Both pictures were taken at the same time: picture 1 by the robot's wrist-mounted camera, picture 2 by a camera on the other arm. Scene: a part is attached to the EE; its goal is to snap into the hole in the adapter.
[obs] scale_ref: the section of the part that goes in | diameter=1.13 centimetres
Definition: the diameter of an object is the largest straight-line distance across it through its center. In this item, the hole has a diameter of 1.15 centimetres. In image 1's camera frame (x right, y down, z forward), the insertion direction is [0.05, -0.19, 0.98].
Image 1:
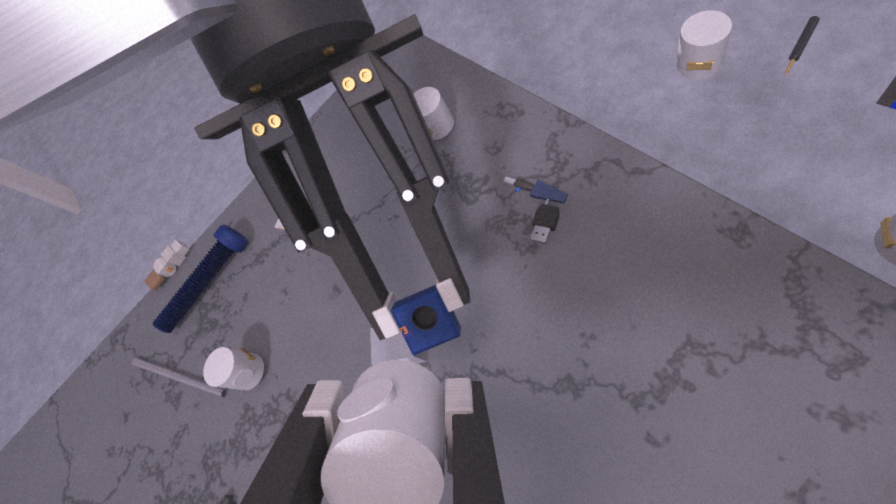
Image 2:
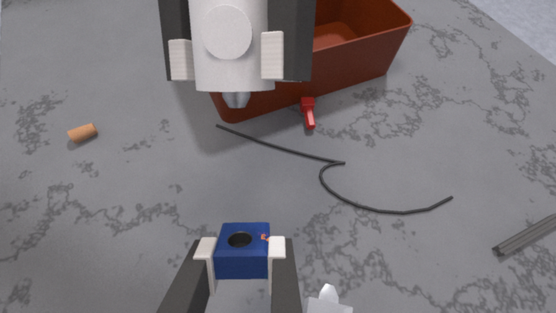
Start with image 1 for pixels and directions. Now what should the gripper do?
Tilt the part's tail end 2.9° left and 4.4° towards the camera, pivoting on its leading end. Shift the part 1 mm right and 3 mm towards the camera. Then slide it straight in.
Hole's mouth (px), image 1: [424, 318]
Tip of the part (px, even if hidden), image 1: [401, 390]
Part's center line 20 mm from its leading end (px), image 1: [393, 428]
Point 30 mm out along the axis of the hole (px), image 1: [417, 342]
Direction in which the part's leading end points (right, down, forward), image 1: [0.02, -0.27, 0.96]
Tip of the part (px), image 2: [237, 107]
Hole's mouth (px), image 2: [239, 239]
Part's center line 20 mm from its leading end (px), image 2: [234, 55]
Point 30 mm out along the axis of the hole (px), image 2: [235, 184]
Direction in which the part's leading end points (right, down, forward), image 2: [0.00, 0.96, 0.29]
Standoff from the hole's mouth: 65 mm
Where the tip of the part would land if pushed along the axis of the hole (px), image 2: [246, 236]
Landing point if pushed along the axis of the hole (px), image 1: [421, 324]

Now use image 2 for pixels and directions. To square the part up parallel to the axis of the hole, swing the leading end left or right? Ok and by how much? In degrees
1.5° right

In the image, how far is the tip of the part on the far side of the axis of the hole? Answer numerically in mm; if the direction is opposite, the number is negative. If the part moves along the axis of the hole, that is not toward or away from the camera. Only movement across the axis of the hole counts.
+2

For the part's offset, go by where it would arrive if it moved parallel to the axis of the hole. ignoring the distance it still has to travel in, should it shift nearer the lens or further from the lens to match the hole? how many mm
nearer the lens, 2 mm
